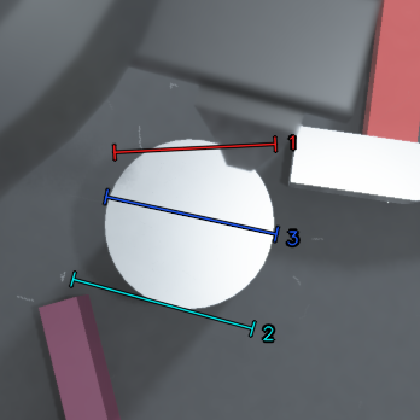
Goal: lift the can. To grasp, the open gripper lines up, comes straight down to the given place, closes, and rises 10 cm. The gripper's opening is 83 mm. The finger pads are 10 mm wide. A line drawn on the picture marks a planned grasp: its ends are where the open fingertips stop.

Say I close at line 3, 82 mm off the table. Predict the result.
It's held firmly, and lifts cleanly.
